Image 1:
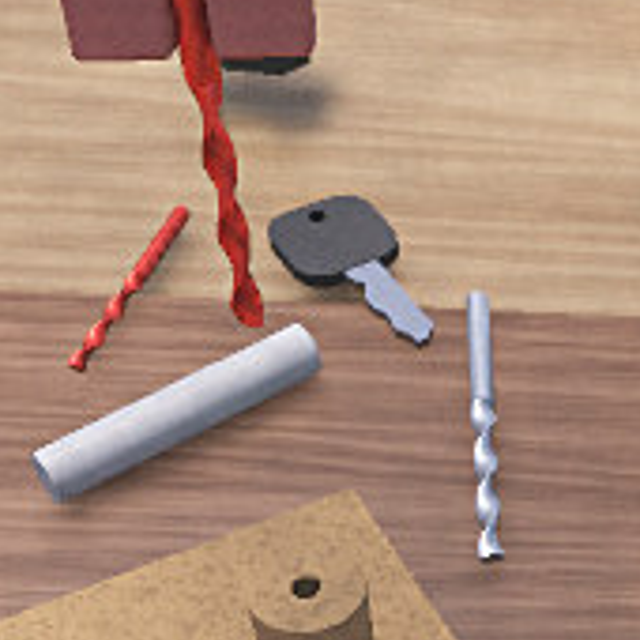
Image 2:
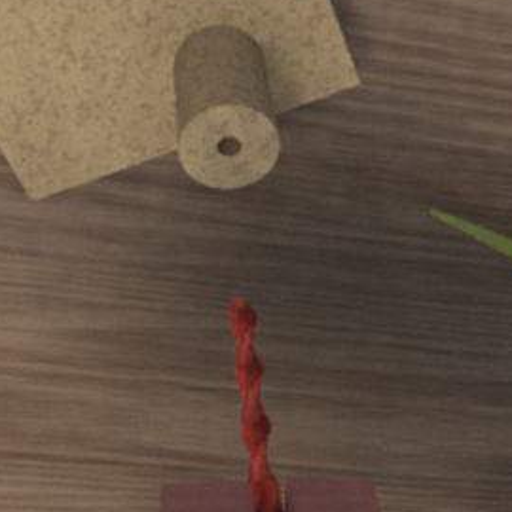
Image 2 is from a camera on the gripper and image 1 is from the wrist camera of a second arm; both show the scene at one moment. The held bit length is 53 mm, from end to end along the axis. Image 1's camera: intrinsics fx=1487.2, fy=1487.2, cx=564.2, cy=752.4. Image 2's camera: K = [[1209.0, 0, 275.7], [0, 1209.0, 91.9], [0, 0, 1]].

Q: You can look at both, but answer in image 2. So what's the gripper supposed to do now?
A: Shift the held bit 0.7 mm right and 3.6 mm away from the camera. Then push it straight in.

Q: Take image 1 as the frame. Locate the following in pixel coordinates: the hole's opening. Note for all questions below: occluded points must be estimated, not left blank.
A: (305, 586)

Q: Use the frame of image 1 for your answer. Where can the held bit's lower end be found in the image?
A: (249, 321)

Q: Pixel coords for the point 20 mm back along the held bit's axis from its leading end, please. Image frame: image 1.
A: (219, 162)

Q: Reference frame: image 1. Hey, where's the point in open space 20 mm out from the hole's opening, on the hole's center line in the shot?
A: (285, 478)

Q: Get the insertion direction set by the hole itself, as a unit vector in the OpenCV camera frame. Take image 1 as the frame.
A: [-0.02, 0.58, 0.82]

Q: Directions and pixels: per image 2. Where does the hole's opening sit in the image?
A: (229, 147)

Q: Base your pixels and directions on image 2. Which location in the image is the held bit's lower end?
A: (242, 306)

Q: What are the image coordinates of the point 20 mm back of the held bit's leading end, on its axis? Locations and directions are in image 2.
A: (255, 423)

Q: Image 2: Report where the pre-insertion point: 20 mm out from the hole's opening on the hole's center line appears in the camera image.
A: (238, 225)

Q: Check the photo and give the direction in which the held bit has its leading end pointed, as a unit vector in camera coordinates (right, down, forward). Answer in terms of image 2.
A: [-0.10, -0.53, 0.84]

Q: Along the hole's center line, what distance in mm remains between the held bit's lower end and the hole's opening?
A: 41.4 mm

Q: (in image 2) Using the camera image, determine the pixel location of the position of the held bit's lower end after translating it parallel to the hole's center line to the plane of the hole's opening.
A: (222, 129)

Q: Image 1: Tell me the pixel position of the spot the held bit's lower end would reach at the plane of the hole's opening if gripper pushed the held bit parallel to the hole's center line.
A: (296, 567)

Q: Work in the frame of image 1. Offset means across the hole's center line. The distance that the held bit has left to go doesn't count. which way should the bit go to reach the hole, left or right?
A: right
